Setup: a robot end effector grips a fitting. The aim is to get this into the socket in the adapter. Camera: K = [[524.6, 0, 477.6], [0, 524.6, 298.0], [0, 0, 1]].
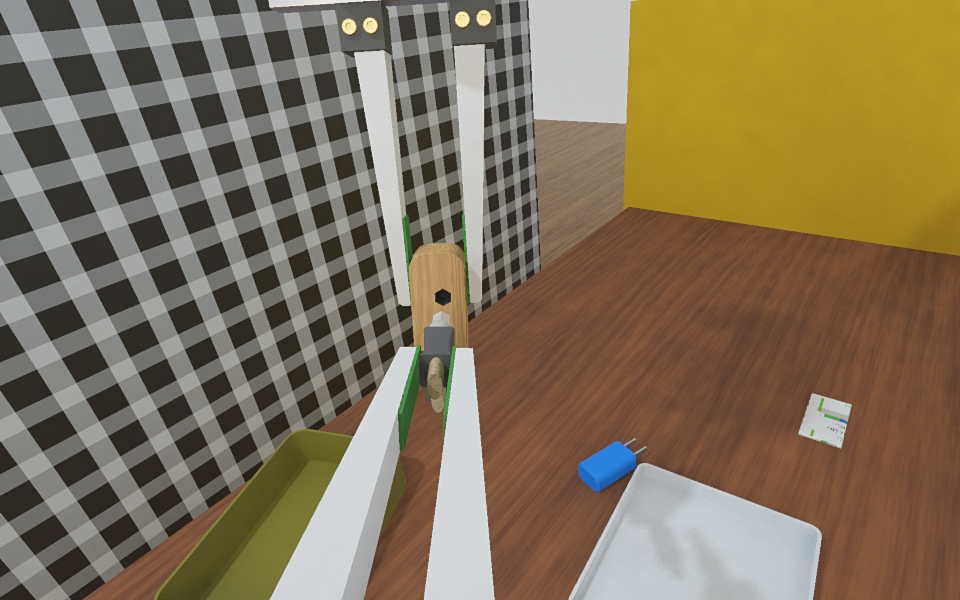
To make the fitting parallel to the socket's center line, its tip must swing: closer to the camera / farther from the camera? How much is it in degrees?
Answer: 1° closer
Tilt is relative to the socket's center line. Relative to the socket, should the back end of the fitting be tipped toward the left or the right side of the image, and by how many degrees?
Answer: Toward the left side, 2 degrees
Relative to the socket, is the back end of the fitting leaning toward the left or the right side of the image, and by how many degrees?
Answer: Toward the right side, 2 degrees
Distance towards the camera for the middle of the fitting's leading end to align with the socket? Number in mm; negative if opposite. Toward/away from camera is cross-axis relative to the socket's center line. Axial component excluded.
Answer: 0
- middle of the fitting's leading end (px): (441, 319)
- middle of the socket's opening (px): (442, 297)
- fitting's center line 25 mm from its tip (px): (438, 347)
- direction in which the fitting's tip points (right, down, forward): [-0.03, -0.36, 0.93]
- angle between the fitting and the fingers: 2°
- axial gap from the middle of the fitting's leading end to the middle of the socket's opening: 24 mm
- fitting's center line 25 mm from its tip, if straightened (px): (435, 347)
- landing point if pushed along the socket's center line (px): (446, 297)
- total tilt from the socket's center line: 2°
